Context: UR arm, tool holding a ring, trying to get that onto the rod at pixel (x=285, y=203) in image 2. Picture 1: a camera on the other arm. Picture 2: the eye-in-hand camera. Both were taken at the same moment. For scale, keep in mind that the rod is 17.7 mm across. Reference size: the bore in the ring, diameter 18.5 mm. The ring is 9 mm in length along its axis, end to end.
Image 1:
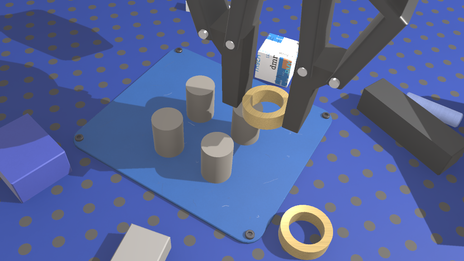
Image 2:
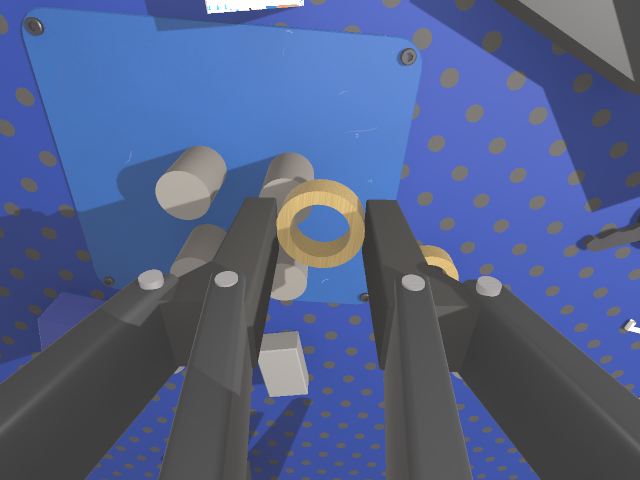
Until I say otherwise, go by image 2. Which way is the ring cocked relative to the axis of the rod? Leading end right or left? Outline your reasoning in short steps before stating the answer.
Leading end at (322, 217)
10 mm back along its center line: (319, 233)
If it were straight, that would be at (322, 233)
The difference has a component of 3.0 px left
At about 3.32 px/mm, that's 3.0 / 3.32 = 0.9 mm
Its rear end leans asin(0.9 / 10) = 5° that way, so its leading end points right
Final answer: right
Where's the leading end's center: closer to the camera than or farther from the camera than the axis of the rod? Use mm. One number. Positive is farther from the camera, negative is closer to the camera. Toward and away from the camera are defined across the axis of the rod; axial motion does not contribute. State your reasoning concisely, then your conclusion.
Image 2: leading end at (322, 217), rod at (285, 203)
Image 1: leading end at (266, 112), rod at (248, 107)
Let g be the gap along the axis, d the offset away from image 2's camera, and s the offset to the right in image 2
s ≈ 12.6 mm
In image 2 it looks 2.1 mm out along the axis: 0.46 g + 0.88 d - 0.1 s = 2.1
In image 1 it looks -1.8 mm out along the axis: 0.7 g - 0.63 d - 0.32 s = -1.8
Solving: g = 4.5 mm, d = 1.5 mm
Final answer: 1.5
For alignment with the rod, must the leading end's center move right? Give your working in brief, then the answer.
Leading end at (322, 217), rod at (285, 203)
Gap along the axis ≈ 4.4 mm
Pushed straight on, it lands at (322, 211)
Its miss has a component of 38.0 px right
Scale that way ≈ 3.03 px/mm
Offset = 38.0 / 3.03 = 12.5 mm
Final answer: no
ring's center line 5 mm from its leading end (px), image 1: (266, 106)
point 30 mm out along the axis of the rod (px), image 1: (252, 67)
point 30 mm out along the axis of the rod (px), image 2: (275, 255)
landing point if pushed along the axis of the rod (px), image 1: (265, 118)
